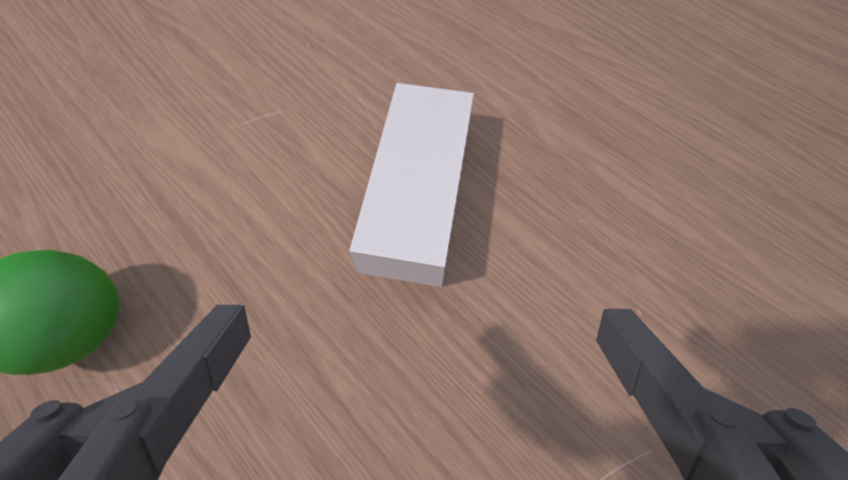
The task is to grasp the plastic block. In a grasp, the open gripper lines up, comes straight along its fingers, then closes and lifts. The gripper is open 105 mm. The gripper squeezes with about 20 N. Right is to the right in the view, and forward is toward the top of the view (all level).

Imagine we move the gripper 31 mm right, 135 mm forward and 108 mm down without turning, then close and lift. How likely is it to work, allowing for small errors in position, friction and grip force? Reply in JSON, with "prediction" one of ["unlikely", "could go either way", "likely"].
{"prediction": "unlikely"}

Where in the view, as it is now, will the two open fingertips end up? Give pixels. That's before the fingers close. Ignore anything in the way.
(392, 165) and (544, 167)

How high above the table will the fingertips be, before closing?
11 mm
